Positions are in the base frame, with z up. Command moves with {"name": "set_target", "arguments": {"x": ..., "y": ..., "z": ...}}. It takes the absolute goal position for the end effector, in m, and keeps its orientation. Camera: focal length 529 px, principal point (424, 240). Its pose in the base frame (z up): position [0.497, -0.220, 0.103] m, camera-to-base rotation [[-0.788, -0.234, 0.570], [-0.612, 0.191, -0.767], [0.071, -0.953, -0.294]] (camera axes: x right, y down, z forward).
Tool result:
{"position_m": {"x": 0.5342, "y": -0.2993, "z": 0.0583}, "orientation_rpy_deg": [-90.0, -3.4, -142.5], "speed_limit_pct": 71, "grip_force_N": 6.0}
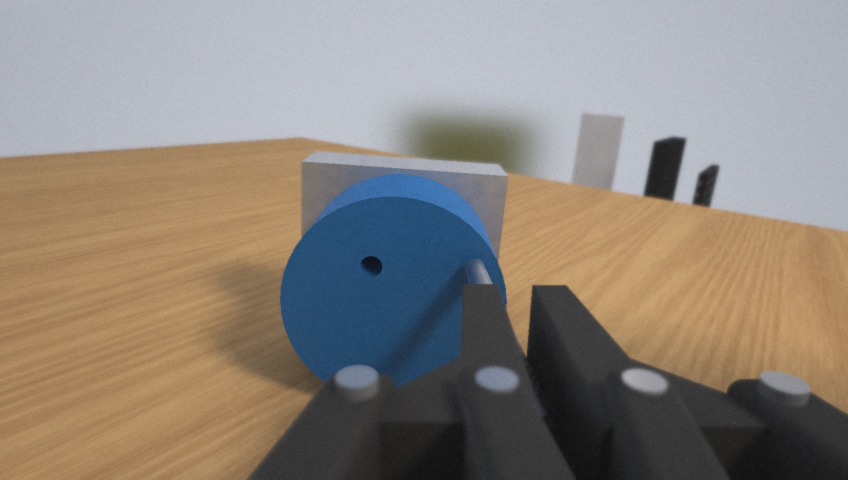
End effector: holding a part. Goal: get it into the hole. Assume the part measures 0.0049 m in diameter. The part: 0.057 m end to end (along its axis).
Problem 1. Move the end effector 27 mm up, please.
{"name": "set_target", "arguments": {"x": 0.5342, "y": -0.2993, "z": 0.0853}}
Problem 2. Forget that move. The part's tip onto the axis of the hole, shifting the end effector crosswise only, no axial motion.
{"name": "set_target", "arguments": {"x": 0.5541, "y": -0.2840, "z": 0.0563}}
